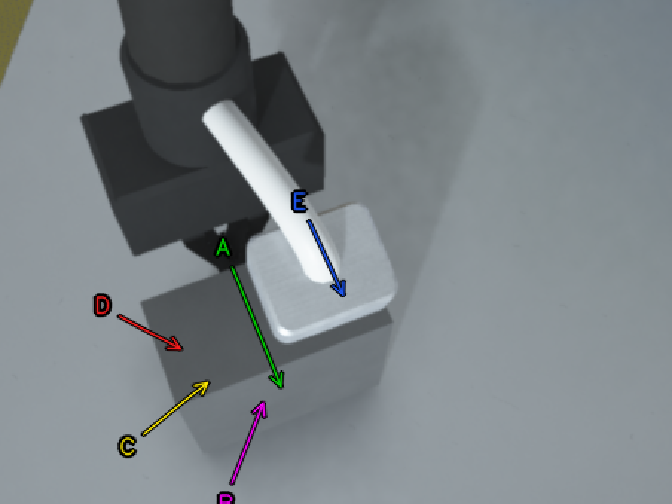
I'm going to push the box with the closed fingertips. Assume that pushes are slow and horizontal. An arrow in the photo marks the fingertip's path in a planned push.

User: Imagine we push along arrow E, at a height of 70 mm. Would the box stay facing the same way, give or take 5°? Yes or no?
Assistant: No
